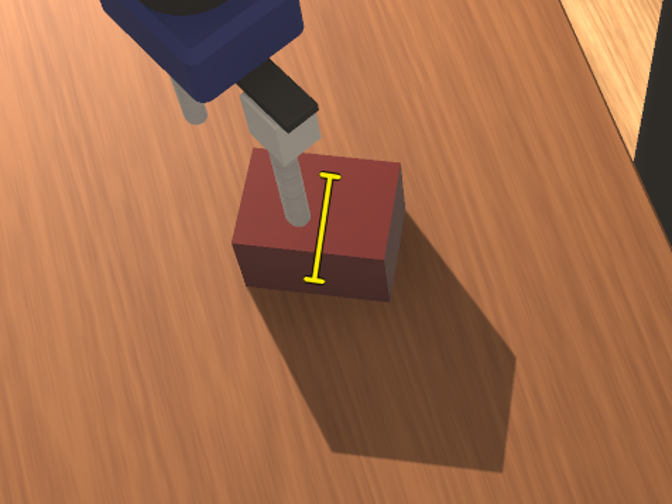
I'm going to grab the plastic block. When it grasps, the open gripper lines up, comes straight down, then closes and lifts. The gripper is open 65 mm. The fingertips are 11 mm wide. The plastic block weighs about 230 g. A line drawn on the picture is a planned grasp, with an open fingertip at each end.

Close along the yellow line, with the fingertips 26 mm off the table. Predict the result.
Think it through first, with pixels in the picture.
Open fingertips: (314, 280) and (330, 175)
Way in: clear.
The fingers overlap it by 26 mm from their tips.
Width at the pads: 58 mm
Once gripped, the pads press on it head-on.
Weight: about 230 g
Center of mass: (322, 225), 1 mm horizontally from the middle of where it's gripped
The pads can hold that.
Answer: It's held firmly, and lifts cleanly.
